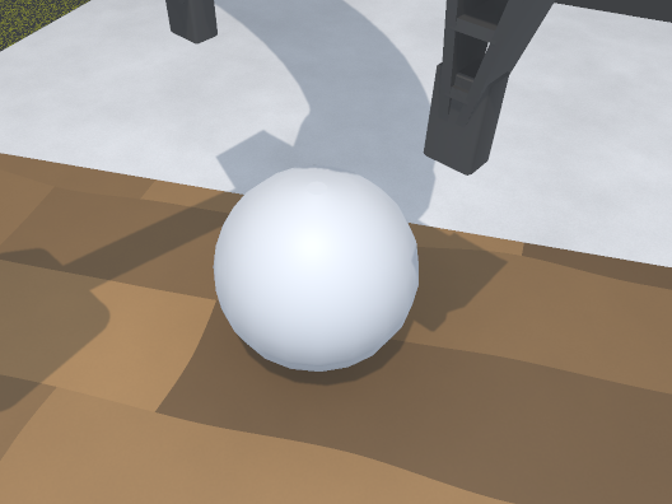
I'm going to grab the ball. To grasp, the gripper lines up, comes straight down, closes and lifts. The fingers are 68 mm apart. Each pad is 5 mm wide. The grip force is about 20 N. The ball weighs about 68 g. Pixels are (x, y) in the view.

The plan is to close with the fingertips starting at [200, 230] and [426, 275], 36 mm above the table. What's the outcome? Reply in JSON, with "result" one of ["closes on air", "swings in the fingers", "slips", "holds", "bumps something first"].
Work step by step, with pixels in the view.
Way in: clear.
The fingers overlap it by 24 mm from their tips.
Width at the pads: 58 mm
Once gripped, the pads press on it about 10° from head-on.
Weight: about 68 g
Center of mass: [316, 268], 0 mm horizontally from the middle of where it's gripped
The pads can hold that.
Answer: {"result": "holds"}
